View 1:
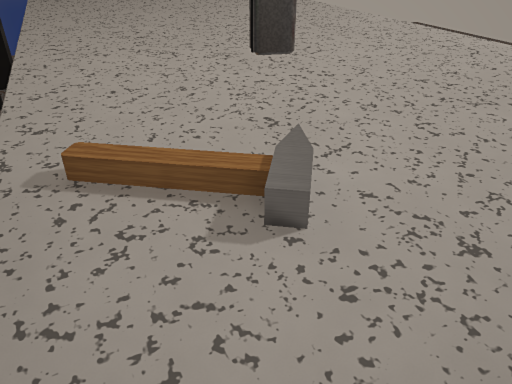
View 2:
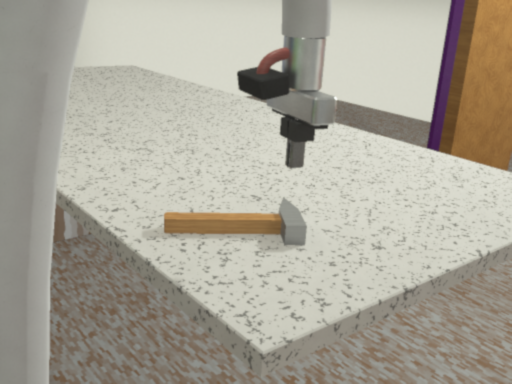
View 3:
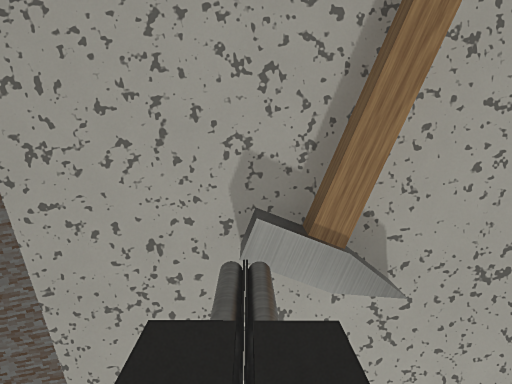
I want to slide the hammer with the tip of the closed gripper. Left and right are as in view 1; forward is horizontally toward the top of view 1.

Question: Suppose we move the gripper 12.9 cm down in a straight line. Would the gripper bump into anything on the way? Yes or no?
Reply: Yes
